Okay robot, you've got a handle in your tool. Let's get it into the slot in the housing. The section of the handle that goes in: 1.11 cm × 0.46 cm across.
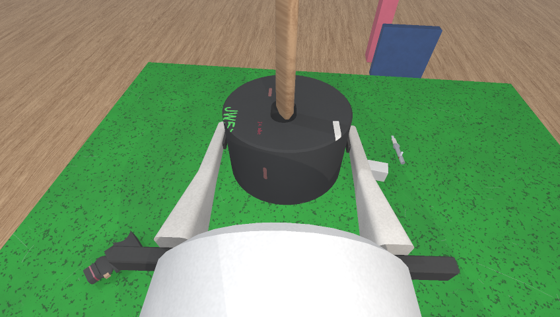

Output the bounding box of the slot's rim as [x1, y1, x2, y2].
[270, 99, 296, 122]

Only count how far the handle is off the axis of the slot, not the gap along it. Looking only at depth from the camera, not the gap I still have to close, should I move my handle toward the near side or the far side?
Toward the far side.

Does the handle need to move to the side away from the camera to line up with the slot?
Yes

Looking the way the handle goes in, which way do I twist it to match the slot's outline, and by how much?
Clockwise, 33.6°

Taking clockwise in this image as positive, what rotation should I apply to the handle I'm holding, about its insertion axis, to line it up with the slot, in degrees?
+33.6°

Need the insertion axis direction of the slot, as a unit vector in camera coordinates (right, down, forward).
[-0.02, 0.70, 0.71]

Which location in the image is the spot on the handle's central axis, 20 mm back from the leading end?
(285, 76)

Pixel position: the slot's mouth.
(283, 110)

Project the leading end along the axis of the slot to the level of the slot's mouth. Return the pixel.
(284, 115)

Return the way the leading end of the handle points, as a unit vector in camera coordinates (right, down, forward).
[-0.02, 0.70, 0.71]

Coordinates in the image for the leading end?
(284, 115)
